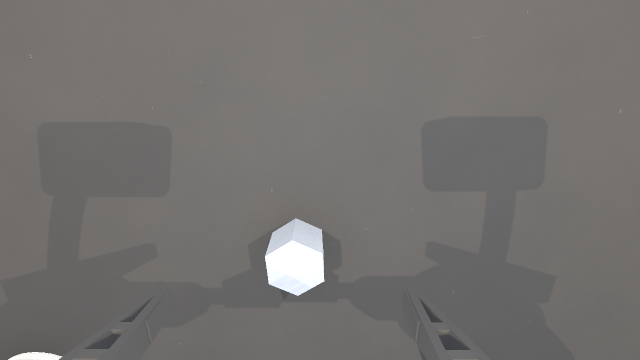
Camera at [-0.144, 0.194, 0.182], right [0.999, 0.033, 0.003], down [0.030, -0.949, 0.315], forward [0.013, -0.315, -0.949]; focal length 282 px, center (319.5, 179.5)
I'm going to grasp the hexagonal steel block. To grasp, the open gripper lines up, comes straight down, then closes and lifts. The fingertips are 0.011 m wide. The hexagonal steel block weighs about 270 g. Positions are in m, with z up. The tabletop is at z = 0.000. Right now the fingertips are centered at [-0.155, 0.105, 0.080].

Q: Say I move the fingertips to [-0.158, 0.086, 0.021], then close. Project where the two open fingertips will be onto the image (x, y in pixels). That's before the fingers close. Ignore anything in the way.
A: [215, 256] and [368, 256]

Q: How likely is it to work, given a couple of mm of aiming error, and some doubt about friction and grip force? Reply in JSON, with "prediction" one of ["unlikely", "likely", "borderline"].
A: {"prediction": "likely"}

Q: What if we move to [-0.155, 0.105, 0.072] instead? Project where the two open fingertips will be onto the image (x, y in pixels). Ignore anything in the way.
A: [181, 283] and [395, 284]

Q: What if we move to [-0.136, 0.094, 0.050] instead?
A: [237, 275] and [418, 276]

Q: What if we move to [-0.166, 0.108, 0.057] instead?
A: [173, 260] and [369, 261]

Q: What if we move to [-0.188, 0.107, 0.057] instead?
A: [130, 259] and [326, 260]

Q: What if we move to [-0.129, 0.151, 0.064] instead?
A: [237, 187] and [463, 188]

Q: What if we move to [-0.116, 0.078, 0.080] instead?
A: [264, 346] and [476, 346]

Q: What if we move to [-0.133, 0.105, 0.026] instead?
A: [251, 236] and [413, 236]
